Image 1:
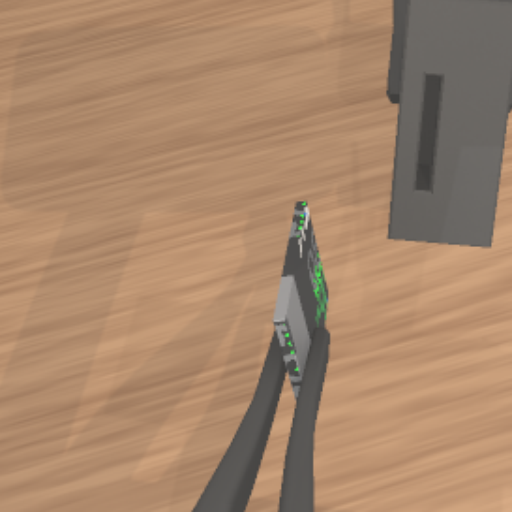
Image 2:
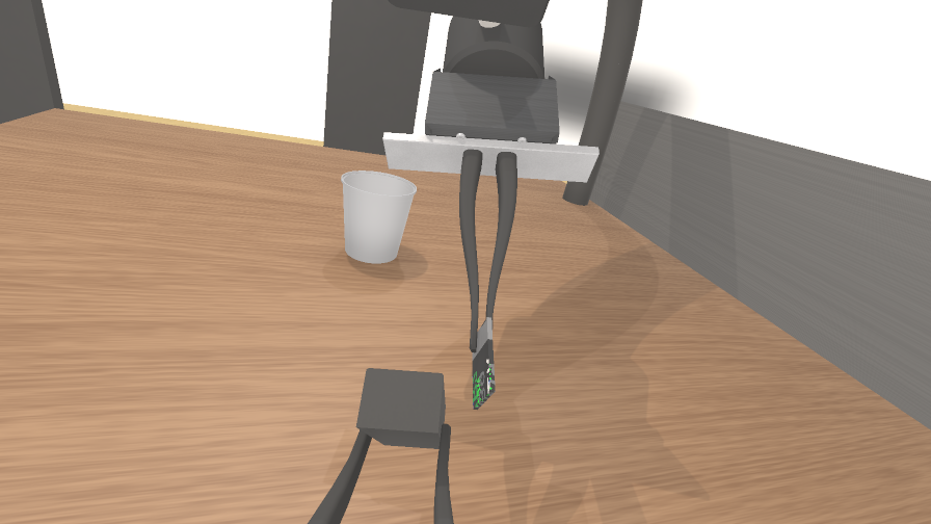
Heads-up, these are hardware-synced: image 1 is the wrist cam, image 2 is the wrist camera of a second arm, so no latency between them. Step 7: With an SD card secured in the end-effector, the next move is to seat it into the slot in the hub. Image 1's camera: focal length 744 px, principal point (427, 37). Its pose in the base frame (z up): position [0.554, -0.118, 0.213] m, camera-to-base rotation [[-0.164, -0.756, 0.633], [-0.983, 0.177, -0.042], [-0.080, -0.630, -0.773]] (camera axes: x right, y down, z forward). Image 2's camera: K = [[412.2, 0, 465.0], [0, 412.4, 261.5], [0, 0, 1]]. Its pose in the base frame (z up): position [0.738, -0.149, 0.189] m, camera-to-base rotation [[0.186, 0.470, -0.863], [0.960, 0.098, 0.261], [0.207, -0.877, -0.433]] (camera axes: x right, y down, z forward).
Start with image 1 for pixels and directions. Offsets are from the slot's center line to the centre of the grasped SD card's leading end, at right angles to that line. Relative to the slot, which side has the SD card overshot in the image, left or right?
Left

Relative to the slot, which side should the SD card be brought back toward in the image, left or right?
Right

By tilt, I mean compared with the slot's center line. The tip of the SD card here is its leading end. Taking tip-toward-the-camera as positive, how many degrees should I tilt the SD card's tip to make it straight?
-7 degrees

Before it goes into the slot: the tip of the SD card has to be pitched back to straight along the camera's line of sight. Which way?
Away from the lens

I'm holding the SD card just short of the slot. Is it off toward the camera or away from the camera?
It's off away from the camera.

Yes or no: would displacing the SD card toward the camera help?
Yes

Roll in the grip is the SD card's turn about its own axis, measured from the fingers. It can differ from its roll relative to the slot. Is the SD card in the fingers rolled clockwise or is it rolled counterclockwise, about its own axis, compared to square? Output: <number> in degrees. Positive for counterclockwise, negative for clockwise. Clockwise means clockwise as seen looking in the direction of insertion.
13

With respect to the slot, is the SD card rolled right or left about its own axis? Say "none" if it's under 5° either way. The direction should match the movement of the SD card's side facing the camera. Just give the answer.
left
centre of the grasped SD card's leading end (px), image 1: (312, 248)
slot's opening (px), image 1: (428, 135)
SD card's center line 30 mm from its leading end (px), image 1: (295, 365)
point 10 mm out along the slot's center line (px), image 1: (427, 156)
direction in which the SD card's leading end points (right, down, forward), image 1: [-0.04, -0.40, 0.92]
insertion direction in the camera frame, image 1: [0.01, -0.27, 0.96]
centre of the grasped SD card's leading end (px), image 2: (483, 401)
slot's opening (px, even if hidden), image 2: (426, 391)
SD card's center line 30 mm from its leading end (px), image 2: (481, 333)
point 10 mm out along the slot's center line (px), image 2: (429, 362)
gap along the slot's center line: 2.9 mm
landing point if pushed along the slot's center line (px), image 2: (483, 408)
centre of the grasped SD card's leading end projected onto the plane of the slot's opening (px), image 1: (315, 240)

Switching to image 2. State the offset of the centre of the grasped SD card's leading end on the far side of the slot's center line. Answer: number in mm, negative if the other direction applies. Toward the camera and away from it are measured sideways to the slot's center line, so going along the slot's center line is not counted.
26.0

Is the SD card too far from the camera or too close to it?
Too far from the camera, by 26.0 mm.
